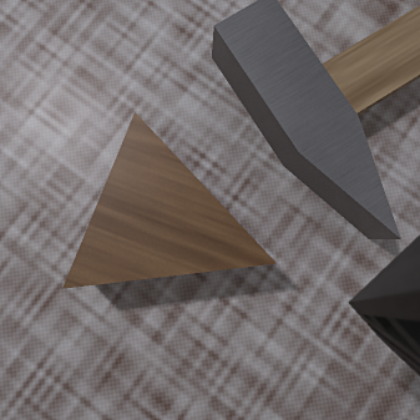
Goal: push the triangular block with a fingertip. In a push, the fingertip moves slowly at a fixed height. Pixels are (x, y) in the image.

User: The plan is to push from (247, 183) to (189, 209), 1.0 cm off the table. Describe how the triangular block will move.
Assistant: It slides along with almost no turn.
